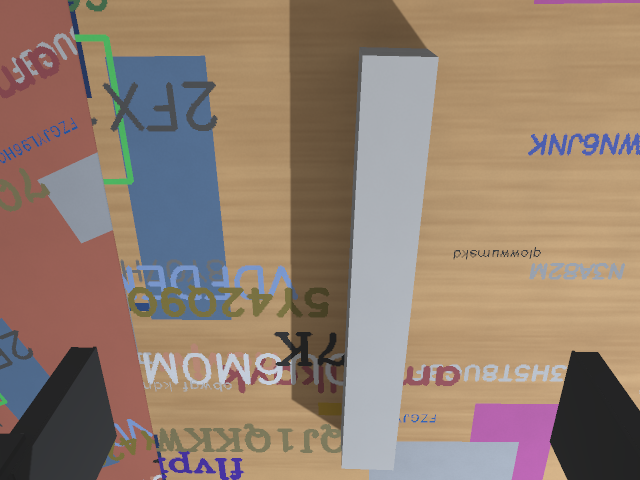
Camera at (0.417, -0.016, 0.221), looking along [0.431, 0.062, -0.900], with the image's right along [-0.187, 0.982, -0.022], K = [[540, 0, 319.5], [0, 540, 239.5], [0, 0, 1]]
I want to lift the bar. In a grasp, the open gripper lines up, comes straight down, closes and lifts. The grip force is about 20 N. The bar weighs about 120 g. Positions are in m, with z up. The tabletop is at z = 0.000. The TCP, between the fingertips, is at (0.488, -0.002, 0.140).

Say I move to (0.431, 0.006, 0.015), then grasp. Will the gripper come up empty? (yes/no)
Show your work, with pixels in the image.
Open fingertips: (263, 35) and (509, 34)
Their height above the table: 0.015 m
Way in: clear.
The fingers overlap it by 0.011 m from their tips.
Width at the pads: 0.025 m
Once gripped, the pads press on it head-on.
Weight: about 120 g
Center of mass: (378, 286), 0.098 m horizontally from the middle of where it's gripped
The pads can hold that.
Answer: no

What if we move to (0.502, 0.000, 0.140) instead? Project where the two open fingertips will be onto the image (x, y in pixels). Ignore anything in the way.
(113, 443) and (541, 448)

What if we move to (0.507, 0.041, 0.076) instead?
(314, 321) and (591, 323)
